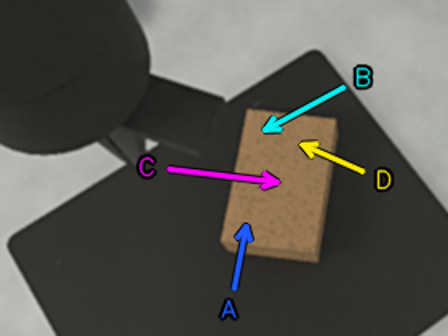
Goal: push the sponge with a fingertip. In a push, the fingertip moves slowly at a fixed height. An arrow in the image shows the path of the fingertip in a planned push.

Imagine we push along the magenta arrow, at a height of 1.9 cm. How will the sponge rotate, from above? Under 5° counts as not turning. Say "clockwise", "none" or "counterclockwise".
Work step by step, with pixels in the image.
The push goes from (169, 169) to (276, 182).
In the image, it goes mostly right.
The center of mass is at (282, 185).
The push's line passes through the center of mass.
Pushing right, through the center of mass, slides it with almost no turn.
Answer: none
